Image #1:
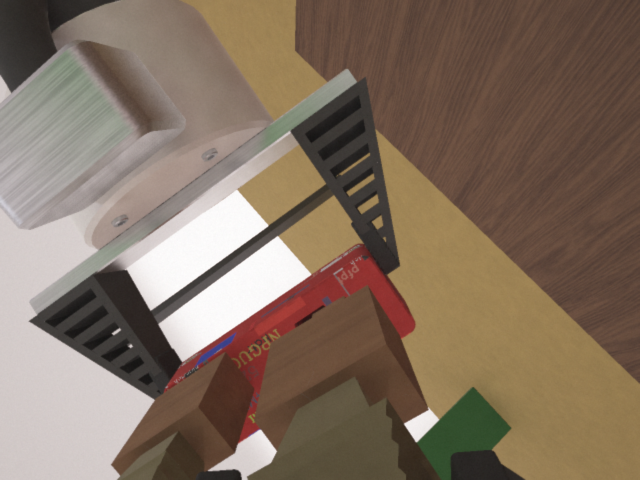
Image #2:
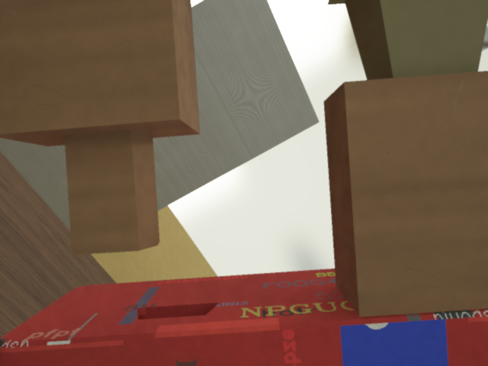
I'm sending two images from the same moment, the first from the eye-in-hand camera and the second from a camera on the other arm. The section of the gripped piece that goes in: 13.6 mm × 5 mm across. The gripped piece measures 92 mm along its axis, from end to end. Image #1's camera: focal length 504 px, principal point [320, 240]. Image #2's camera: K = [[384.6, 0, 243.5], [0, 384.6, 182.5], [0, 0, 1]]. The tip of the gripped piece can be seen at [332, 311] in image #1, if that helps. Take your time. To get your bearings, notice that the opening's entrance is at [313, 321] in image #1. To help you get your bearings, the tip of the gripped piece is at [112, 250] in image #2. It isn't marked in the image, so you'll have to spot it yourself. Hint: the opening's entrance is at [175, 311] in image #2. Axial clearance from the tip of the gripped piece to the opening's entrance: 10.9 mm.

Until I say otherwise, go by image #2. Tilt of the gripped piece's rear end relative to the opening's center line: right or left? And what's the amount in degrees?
right, 1 degree
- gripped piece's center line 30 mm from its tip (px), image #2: [99, 57]
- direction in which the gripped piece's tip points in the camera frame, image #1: [0.00, -0.22, 0.98]
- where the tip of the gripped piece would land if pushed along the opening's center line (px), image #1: [332, 299]
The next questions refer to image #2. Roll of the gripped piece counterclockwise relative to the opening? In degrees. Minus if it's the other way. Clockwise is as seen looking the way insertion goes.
-3
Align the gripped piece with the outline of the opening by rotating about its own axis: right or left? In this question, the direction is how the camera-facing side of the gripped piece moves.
right
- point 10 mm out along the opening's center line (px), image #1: [312, 333]
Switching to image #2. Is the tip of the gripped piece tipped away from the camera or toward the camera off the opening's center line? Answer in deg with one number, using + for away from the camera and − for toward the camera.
-2
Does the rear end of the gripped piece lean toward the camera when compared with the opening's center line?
no
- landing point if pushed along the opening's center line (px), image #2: [118, 320]
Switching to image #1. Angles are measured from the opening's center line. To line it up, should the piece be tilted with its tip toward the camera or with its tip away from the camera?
Tilt it 2° with its tip away from the camera.
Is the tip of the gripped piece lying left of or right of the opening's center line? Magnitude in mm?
right, 5.4 mm
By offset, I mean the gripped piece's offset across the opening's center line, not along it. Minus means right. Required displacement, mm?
5.4 mm
